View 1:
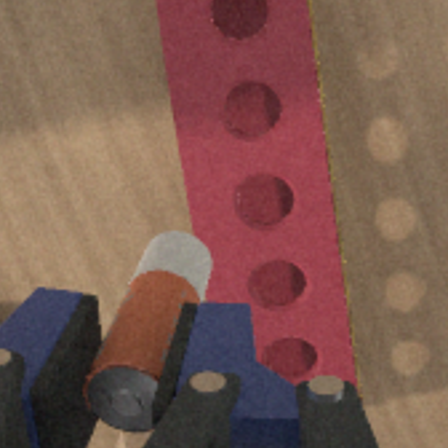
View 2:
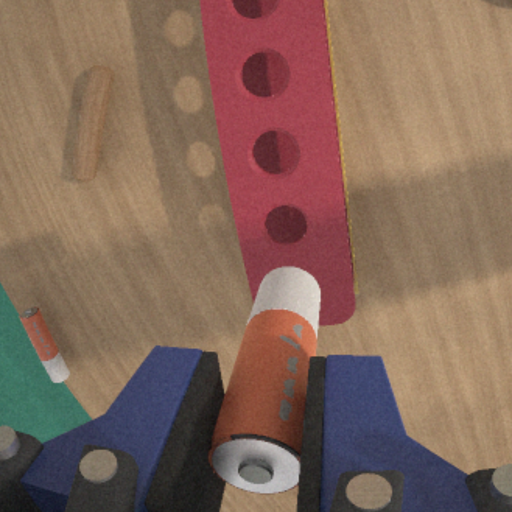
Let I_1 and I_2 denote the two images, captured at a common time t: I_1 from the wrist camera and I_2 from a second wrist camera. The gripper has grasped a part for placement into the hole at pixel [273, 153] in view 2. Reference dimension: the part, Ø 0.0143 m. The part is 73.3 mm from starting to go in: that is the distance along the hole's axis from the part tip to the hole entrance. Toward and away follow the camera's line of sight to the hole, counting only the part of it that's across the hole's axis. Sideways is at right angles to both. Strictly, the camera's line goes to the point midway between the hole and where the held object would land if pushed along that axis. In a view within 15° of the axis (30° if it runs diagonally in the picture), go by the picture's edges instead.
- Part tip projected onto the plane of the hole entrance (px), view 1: (218, 151)

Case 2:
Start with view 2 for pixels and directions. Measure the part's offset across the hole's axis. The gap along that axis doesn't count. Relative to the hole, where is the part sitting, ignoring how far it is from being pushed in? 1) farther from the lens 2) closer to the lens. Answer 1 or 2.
1
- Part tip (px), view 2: (290, 293)
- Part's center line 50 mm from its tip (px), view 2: (256, 468)
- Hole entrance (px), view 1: (266, 202)
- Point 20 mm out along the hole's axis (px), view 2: (264, 166)
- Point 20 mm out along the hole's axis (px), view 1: (262, 228)
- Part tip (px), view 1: (178, 260)
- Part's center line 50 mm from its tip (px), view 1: (127, 400)
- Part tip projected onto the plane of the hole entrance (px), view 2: (311, 195)

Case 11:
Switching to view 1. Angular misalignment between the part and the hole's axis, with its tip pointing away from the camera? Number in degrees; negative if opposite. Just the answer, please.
0
